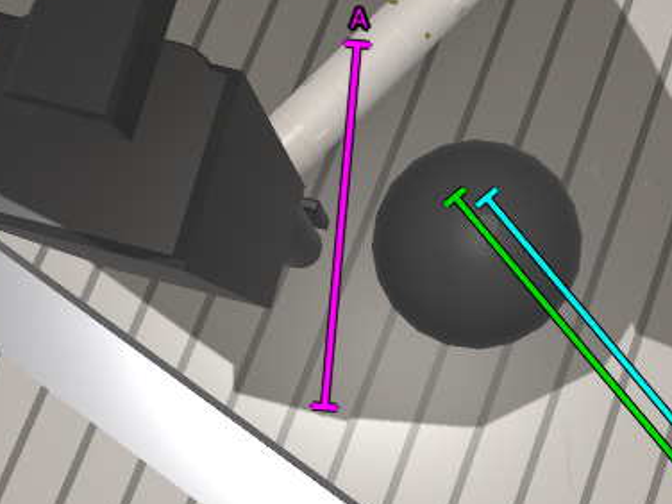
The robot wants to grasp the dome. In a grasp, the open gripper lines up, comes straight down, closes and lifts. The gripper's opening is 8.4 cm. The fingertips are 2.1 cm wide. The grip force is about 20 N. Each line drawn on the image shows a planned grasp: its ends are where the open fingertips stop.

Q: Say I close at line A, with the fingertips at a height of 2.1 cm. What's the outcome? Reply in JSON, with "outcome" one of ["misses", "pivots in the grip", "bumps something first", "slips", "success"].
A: {"outcome": "misses"}
